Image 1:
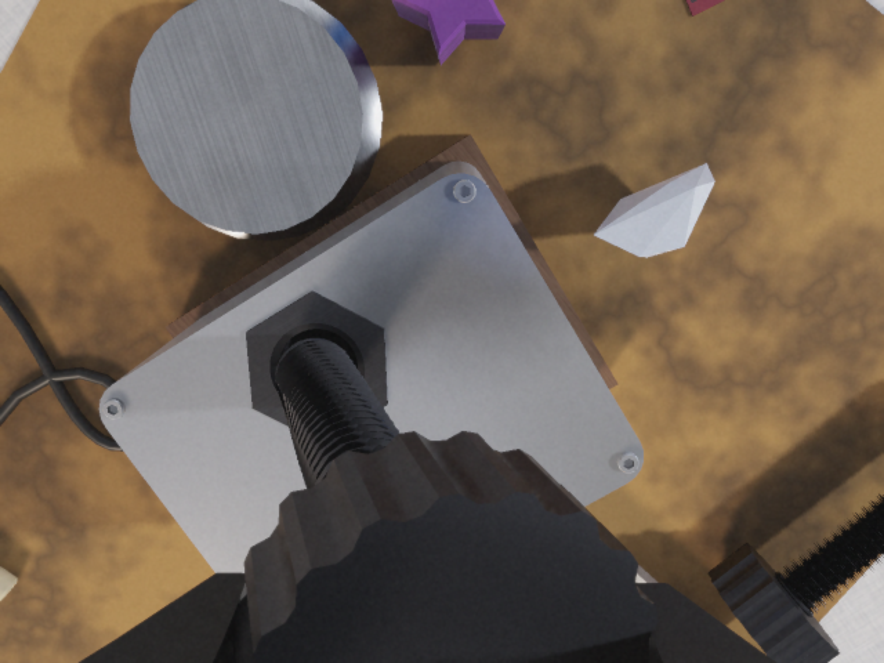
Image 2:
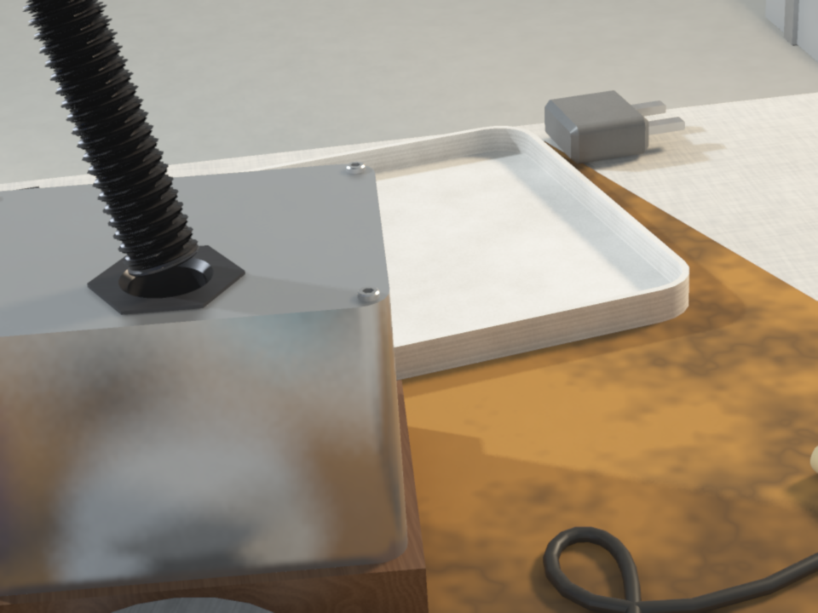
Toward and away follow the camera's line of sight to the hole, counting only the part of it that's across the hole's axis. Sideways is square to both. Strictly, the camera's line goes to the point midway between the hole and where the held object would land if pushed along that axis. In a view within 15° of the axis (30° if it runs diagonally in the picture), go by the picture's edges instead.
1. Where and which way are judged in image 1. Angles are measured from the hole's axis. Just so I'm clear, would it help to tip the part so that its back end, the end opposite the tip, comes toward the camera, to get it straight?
No
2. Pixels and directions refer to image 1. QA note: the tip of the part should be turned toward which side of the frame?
Right
